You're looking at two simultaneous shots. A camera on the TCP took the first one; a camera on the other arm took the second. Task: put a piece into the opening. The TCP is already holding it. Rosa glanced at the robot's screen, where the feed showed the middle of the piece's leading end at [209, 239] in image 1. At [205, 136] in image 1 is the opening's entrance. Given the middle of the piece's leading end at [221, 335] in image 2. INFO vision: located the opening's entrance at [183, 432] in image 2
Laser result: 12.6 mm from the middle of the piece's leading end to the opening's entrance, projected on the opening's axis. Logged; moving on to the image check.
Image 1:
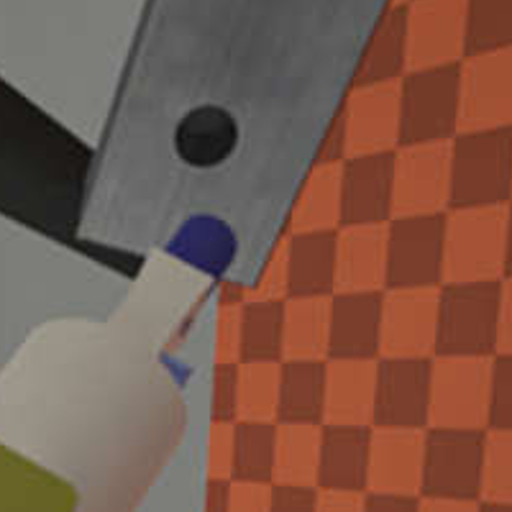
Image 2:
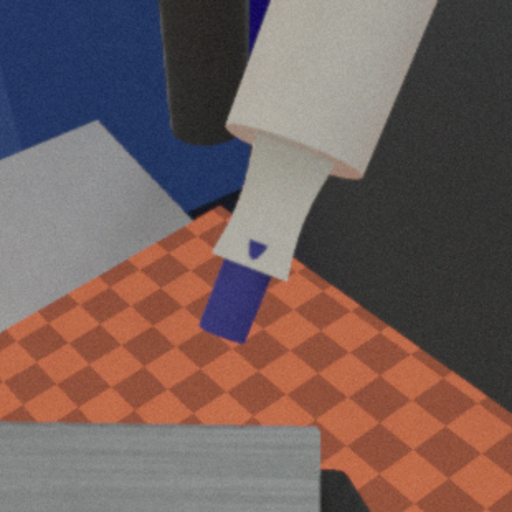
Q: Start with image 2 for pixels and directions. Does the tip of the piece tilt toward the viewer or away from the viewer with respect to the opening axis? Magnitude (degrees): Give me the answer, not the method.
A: 19 degrees away

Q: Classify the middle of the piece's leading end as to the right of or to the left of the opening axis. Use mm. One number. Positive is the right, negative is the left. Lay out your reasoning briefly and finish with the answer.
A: Tip at [221, 335], opening at [183, 432]
Gap along the axis ≈ 12.6 mm
Pushed straight in, it lands at [219, 435]
Its miss has a component of 36.1 px to the right
Scale that way ≈ 8.12 px/mm
Offset = 36.1 / 8.12 = 4.4 mm
Answer: 4.4

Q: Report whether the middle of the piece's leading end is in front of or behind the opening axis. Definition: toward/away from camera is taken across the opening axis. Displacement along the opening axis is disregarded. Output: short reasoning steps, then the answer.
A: Image 2: tip at [221, 335], opening at [183, 432]
Image 1: tip at [209, 239], opening at [205, 136]
Let g be the gap along the axis, d the offset away from image 2's camera, and s the offset to the right in image 2
s ≈ 4.4 mm
In image 2 it looks 12.3 mm out along the axis: 0.99 g - 0.11 d = 12.3
In image 1 it looks 0.4 mm across the axis (right is positive): 0.91 d - 0.41 s = 0.4
Solving: g = 12.7 mm, d = 2.4 mm
Answer: behind
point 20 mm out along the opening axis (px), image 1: [205, 226]
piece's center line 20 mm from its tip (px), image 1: [114, 374]
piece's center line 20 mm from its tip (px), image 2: [285, 173]
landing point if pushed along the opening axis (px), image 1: [209, 183]
